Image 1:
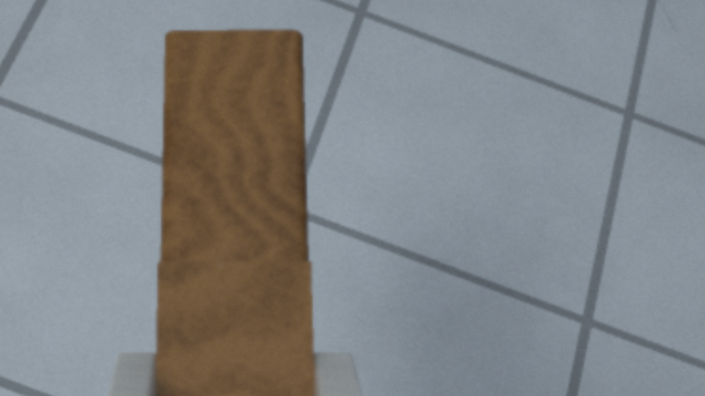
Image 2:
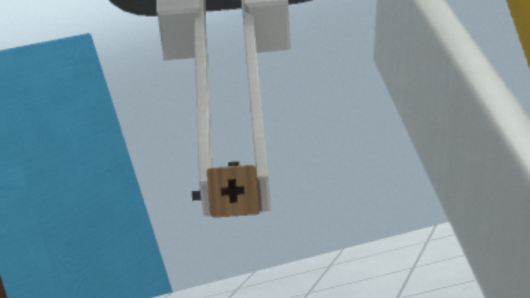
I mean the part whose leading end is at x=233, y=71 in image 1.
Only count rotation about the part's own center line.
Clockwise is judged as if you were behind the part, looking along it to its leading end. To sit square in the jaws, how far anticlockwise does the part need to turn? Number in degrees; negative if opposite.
0
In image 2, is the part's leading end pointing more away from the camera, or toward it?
Toward
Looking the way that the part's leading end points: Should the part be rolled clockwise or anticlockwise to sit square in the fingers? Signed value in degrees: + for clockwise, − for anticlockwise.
0
